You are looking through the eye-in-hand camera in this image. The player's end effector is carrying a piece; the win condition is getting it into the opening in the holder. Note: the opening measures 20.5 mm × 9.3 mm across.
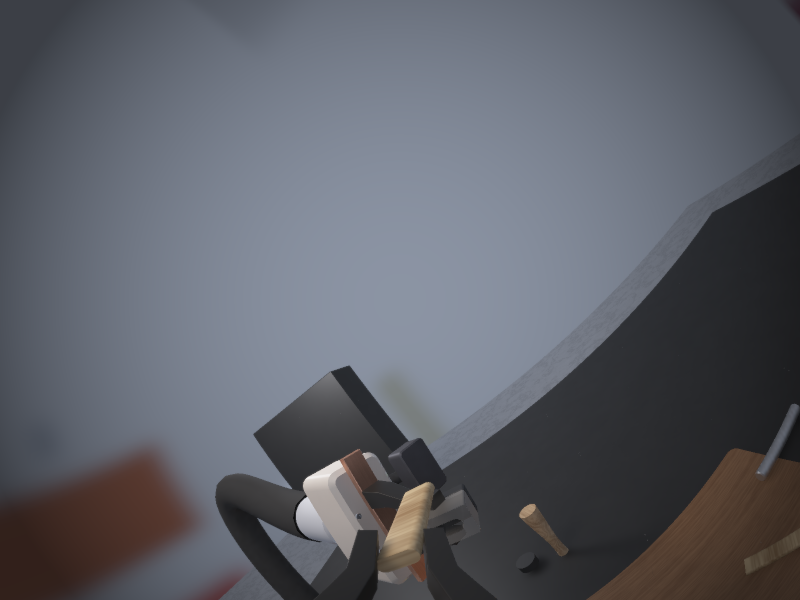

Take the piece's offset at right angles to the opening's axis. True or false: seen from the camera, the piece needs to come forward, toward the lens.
False

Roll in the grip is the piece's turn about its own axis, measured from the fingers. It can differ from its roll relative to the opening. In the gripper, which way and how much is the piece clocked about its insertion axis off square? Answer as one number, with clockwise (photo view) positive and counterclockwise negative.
-30°

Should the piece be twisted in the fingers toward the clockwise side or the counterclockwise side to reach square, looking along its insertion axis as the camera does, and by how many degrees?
the clockwise side, 30 degrees

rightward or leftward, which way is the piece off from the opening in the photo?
leftward

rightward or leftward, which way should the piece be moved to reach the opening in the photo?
rightward

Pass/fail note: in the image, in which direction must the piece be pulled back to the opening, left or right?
Right
